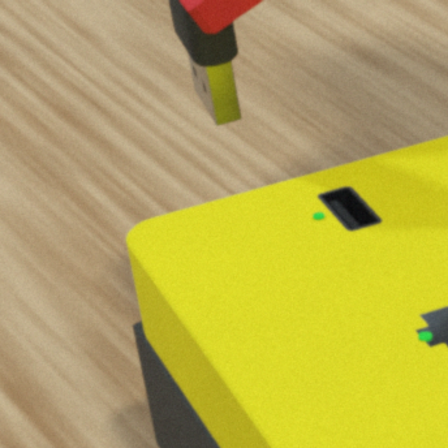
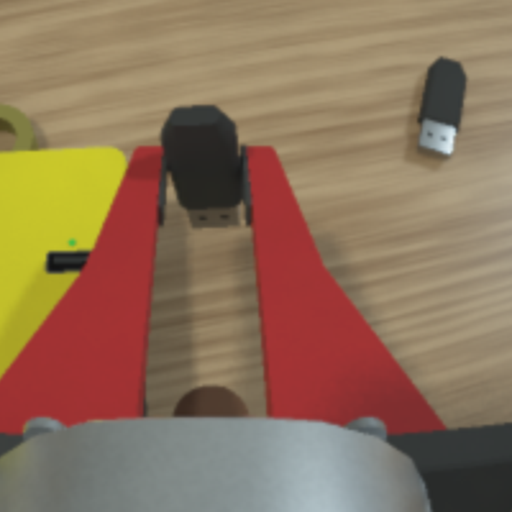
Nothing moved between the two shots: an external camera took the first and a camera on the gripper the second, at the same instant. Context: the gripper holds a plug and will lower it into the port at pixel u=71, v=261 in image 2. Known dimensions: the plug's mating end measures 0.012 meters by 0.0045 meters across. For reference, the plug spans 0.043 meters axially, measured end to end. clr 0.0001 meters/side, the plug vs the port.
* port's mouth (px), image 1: (349, 208)
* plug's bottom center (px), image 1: (218, 105)
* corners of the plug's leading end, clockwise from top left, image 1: (194, 90), (220, 84), (242, 120), (216, 127)
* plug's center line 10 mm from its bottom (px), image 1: (208, 53)
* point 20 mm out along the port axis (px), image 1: (335, 92)
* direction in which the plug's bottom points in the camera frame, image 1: [0.02, 0.70, 0.71]
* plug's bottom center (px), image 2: (216, 220)
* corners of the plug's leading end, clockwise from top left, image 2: (192, 213), (240, 211), (240, 227), (191, 229)
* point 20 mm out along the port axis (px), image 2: (55, 227)
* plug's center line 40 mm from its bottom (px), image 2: (196, 124)
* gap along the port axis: 3.8 mm
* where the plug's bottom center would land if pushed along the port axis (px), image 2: (215, 226)
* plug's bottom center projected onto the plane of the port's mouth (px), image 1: (221, 125)

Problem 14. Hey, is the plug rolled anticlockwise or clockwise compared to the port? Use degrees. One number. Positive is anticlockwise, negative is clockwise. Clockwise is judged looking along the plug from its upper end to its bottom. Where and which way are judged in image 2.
-3

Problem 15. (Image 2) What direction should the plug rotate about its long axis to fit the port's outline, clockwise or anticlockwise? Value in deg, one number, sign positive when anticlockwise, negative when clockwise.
3

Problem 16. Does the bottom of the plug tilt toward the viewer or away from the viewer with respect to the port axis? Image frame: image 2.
toward

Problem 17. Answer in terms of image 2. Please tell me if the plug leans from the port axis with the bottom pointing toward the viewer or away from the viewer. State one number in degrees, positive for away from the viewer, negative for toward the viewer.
-4

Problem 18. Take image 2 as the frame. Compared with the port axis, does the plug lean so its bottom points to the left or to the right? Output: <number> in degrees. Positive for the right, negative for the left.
5

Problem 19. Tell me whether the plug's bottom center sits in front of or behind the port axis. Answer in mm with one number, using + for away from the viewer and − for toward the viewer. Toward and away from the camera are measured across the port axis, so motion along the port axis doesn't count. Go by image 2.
1.2

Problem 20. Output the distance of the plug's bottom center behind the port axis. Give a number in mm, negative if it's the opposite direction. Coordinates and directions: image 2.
1.2
